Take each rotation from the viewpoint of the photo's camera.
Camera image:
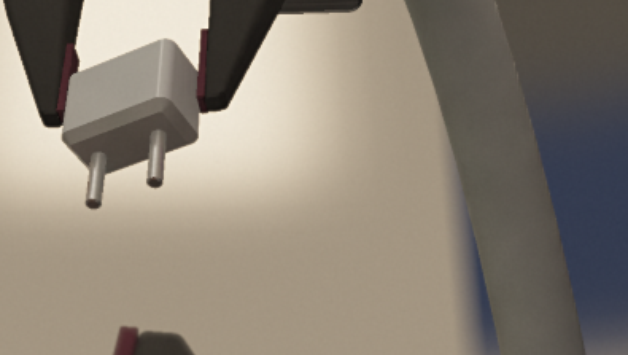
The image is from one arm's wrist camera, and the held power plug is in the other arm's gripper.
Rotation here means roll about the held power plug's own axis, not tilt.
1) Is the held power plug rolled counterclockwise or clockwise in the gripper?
Counterclockwise
